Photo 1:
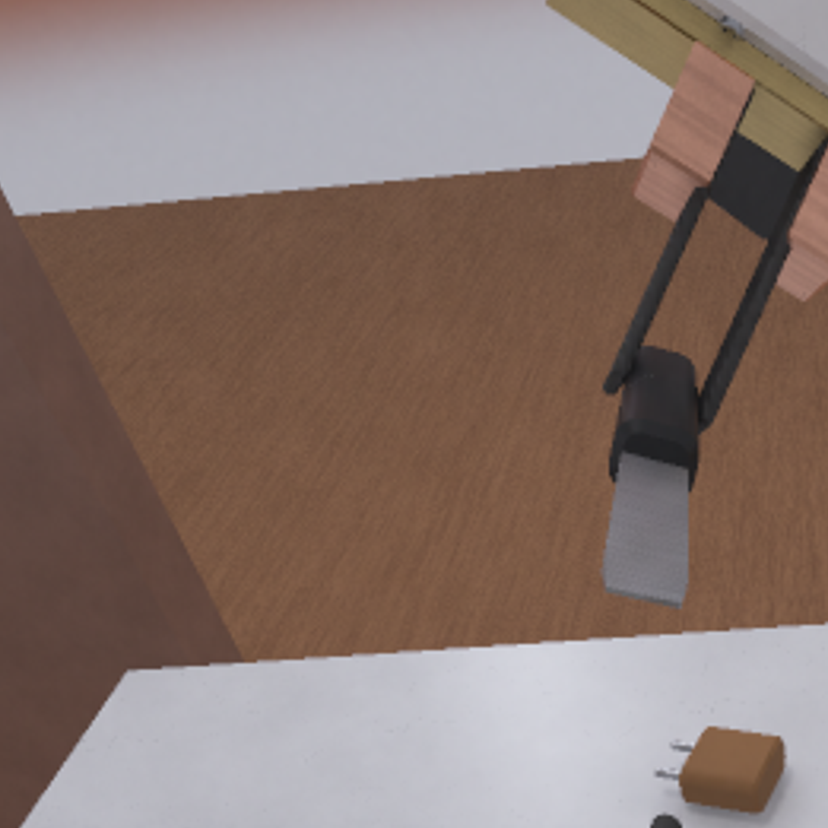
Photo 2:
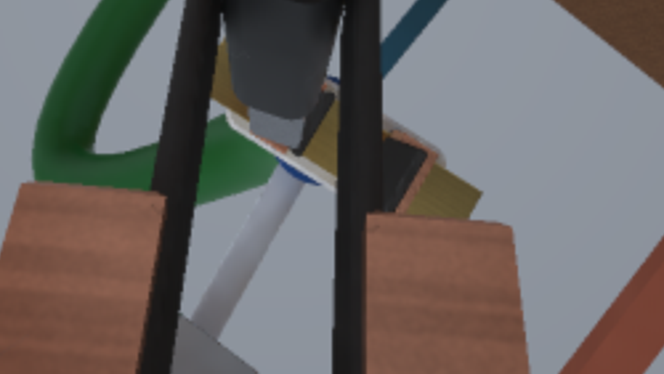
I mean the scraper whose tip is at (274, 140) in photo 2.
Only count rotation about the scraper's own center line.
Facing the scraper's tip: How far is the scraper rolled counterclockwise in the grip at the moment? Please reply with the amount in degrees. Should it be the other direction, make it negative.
14
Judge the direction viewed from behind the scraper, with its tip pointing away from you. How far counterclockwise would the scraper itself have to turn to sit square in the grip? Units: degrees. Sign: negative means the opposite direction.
14
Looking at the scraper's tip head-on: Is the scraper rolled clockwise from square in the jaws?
No
